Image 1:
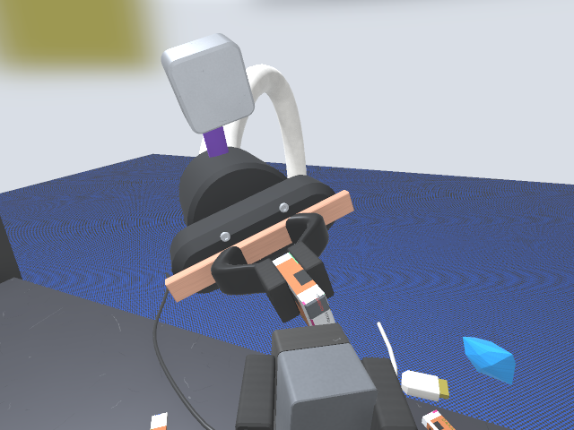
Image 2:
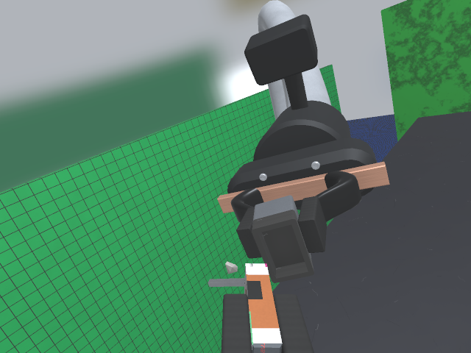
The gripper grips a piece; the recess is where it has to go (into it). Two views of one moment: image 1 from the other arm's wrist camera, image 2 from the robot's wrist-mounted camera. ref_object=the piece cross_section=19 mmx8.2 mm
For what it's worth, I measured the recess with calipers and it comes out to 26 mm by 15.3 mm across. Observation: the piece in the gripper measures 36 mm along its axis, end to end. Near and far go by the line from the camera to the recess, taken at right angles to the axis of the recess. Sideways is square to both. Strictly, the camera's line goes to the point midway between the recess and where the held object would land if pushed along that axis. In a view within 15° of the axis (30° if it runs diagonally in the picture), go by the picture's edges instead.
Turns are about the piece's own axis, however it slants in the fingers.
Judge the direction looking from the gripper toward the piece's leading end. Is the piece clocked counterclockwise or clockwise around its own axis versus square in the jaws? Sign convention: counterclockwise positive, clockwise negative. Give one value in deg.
0
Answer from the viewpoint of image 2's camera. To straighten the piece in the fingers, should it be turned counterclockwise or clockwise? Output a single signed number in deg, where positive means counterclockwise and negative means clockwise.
0
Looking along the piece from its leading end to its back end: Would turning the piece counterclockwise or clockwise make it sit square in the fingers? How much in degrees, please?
0°
